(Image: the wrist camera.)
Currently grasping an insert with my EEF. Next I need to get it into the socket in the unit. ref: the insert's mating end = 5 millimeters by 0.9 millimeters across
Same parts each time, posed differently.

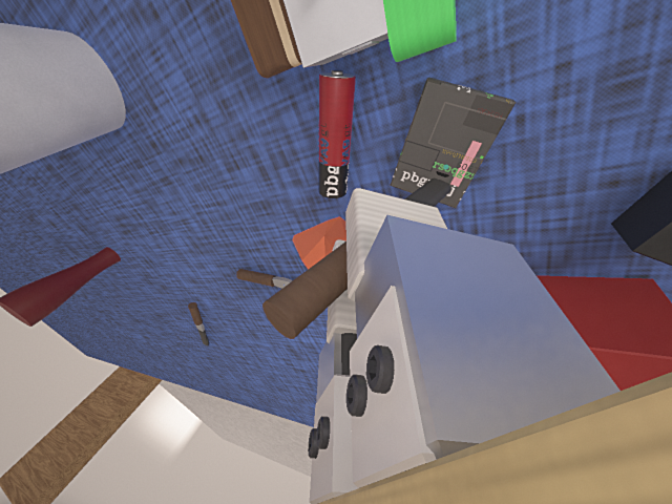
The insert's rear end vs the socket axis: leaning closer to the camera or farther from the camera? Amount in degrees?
Closer, 3°

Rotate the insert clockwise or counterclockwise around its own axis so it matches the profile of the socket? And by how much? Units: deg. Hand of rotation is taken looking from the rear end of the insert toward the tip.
Clockwise, 1°

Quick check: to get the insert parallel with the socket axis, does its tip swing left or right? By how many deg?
Left, 17°

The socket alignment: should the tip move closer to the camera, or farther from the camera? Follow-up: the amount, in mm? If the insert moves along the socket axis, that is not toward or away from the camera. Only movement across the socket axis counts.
Closer, 0.7 mm

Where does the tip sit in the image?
(444, 182)

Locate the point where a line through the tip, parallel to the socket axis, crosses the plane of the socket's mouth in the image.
(445, 176)

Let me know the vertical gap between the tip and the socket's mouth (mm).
6.4 mm

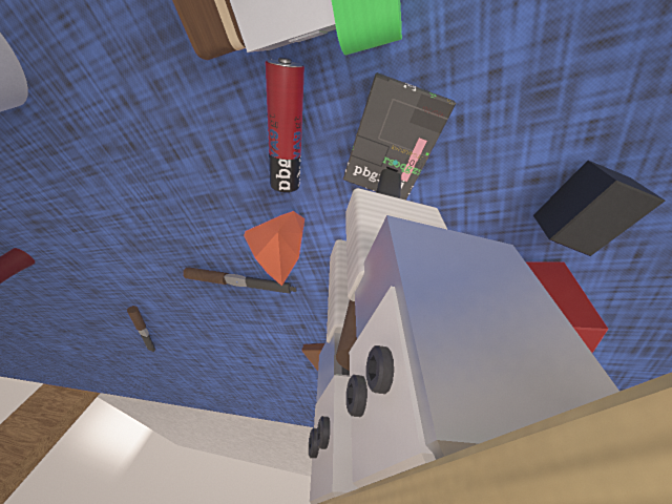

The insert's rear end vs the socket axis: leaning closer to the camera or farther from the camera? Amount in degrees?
0°

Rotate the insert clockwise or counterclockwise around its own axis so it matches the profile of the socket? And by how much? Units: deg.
0°

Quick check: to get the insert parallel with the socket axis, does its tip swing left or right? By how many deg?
0°

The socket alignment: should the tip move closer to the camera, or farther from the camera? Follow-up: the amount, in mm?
0.0 mm

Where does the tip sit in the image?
(391, 171)

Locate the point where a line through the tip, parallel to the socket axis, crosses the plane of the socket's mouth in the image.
(392, 169)

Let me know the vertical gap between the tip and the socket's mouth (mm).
1.6 mm

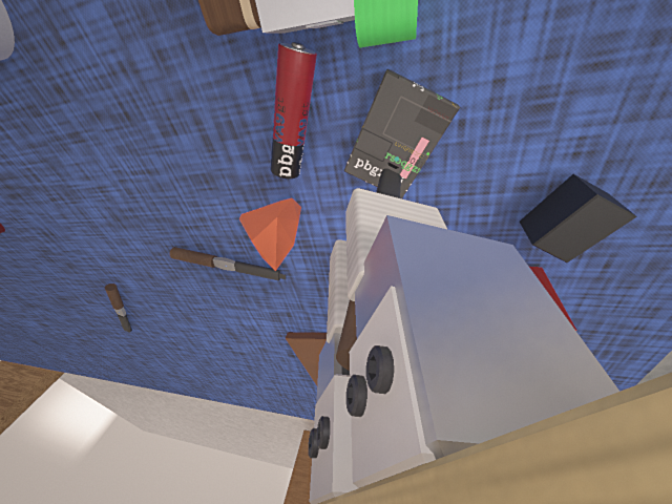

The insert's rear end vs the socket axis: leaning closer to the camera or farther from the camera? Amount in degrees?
0°

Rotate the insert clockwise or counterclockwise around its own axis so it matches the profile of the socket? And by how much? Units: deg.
0°

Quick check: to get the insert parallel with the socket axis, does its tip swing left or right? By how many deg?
0°

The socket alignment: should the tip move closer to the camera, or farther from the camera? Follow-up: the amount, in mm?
0.0 mm

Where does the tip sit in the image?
(391, 171)

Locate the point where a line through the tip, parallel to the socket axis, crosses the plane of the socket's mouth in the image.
(392, 166)

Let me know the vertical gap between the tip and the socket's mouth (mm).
6.1 mm

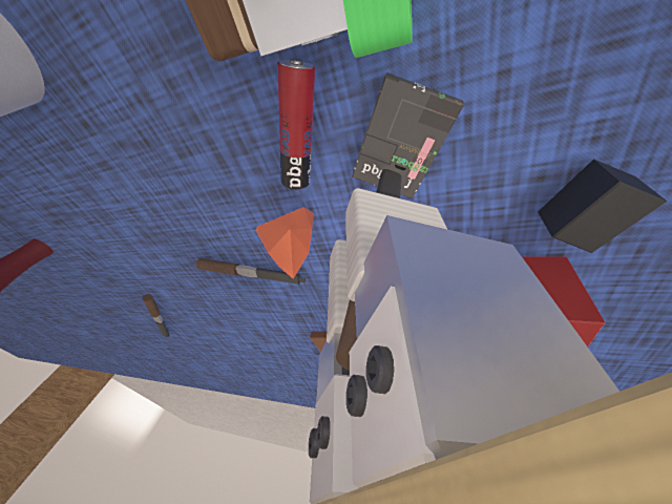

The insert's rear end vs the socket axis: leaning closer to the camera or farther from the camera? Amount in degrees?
Closer, 3°

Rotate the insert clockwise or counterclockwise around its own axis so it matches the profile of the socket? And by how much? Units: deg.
0°

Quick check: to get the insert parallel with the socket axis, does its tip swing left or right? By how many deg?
Right, 1°

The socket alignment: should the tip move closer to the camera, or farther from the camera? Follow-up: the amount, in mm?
Farther, 0.7 mm

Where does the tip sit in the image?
(391, 171)

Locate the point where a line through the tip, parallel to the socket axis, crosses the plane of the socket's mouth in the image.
(392, 165)

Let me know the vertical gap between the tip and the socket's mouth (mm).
6.0 mm

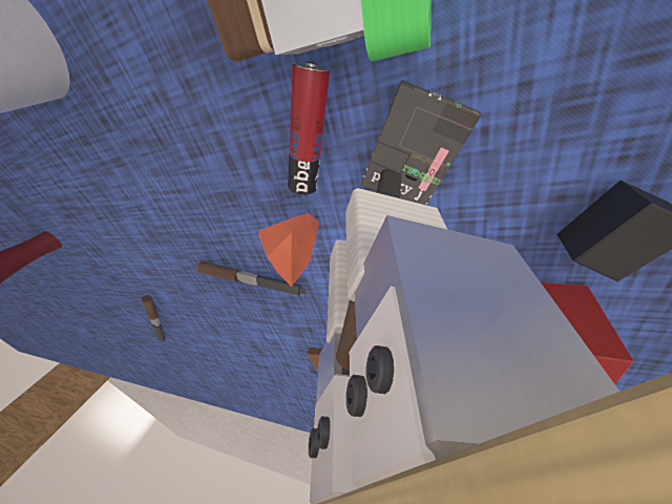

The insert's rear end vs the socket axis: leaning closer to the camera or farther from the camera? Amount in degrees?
Farther, 1°

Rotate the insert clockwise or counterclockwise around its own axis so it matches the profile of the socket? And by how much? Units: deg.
Clockwise, 1°

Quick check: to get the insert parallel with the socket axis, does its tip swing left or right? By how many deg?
Right, 5°

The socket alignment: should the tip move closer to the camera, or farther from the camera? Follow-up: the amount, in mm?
Farther, 0.9 mm

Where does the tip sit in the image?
(391, 171)

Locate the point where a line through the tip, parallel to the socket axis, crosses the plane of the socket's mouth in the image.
(391, 171)

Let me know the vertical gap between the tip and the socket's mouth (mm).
0.3 mm

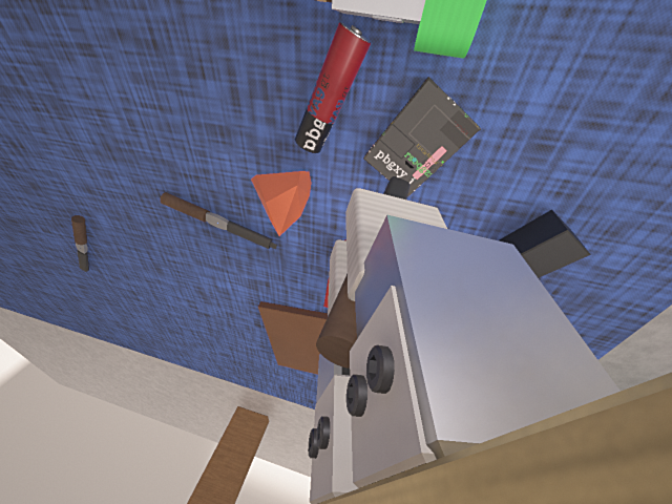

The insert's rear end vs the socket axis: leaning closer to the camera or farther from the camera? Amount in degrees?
Closer, 2°

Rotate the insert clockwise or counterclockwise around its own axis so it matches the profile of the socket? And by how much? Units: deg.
Clockwise, 20°

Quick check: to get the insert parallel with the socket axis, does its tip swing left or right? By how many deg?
Left, 3°

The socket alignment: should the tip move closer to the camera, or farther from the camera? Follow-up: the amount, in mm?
Farther, 0.4 mm

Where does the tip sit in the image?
(400, 179)

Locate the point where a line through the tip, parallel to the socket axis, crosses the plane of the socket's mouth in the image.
(403, 164)

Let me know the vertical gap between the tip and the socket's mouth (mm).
19.7 mm

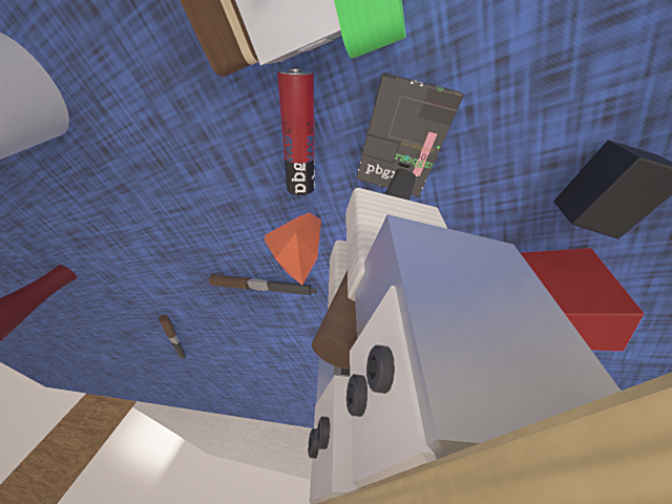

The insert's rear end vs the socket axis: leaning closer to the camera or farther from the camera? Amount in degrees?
0°

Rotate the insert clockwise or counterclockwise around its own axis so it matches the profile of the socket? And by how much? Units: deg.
Counterclockwise, 5°

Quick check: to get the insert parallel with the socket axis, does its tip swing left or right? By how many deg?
Left, 6°

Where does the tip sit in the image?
(407, 171)

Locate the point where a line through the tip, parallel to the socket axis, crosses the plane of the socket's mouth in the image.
(407, 165)

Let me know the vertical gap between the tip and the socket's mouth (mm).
6.3 mm
